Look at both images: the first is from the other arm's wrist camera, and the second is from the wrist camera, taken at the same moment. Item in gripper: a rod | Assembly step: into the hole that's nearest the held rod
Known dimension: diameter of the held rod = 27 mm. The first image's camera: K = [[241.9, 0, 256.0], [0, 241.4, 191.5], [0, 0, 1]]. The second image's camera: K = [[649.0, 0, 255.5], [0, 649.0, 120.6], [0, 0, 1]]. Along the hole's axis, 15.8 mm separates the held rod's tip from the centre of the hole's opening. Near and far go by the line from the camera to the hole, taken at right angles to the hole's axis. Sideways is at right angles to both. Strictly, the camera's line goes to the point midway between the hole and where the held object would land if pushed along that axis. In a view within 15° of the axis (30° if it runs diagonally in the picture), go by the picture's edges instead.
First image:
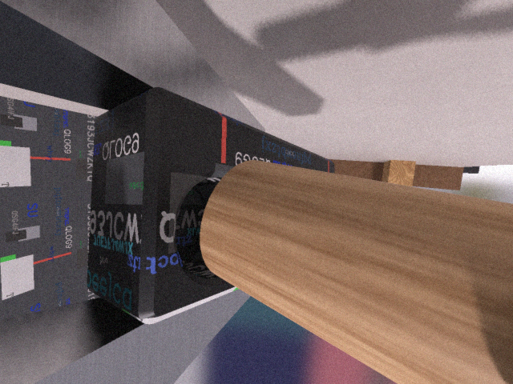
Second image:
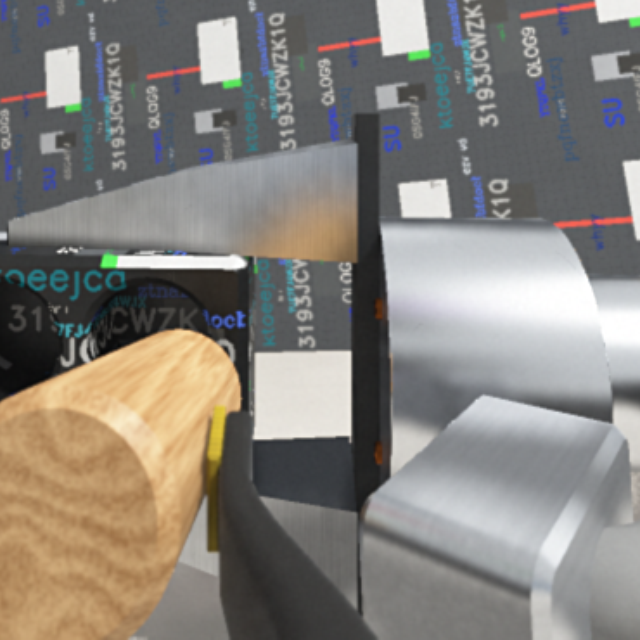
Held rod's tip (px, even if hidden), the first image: (240, 217)
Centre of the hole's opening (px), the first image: (222, 227)
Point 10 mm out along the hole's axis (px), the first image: (248, 229)
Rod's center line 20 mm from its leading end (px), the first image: (322, 246)
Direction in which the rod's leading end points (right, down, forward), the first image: [-0.78, -0.21, 0.58]
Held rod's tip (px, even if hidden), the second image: (178, 395)
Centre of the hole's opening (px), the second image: (147, 349)
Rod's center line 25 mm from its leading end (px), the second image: (152, 421)
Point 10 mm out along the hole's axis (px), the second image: (138, 365)
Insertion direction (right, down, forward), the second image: [0.05, 0.00, 1.00]
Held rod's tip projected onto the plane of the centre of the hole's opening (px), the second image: (189, 366)
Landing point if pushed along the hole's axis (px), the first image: (196, 214)
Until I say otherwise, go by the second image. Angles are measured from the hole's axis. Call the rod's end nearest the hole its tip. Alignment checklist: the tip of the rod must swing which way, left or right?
left
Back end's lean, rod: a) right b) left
b
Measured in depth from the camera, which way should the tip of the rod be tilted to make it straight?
Toward the camera
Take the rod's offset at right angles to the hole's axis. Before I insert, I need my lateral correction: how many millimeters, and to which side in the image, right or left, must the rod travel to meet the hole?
10.8 mm, left
